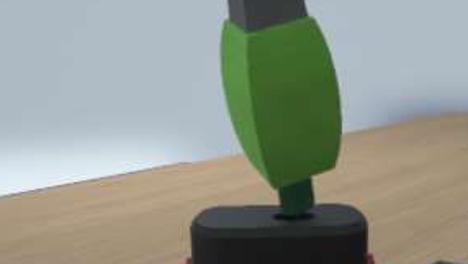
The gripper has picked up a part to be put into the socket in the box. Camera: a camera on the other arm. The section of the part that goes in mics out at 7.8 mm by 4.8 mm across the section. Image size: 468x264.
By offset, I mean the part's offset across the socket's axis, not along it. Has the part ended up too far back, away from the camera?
Yes
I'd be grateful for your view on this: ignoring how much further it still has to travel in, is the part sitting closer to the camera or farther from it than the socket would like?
farther
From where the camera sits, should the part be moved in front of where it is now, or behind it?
in front
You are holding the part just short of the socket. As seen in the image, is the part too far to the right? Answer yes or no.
Yes
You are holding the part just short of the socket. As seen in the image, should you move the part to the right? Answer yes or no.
No
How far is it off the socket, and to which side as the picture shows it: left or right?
1.0 mm to the right
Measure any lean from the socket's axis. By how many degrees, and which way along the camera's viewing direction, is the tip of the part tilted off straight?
17° away from the camera
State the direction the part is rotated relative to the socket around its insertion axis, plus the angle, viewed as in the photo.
counterclockwise, 21°
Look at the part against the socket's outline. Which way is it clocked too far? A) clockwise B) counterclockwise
B
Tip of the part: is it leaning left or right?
Right.
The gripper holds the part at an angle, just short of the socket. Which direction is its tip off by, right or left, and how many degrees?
Right, 7 degrees
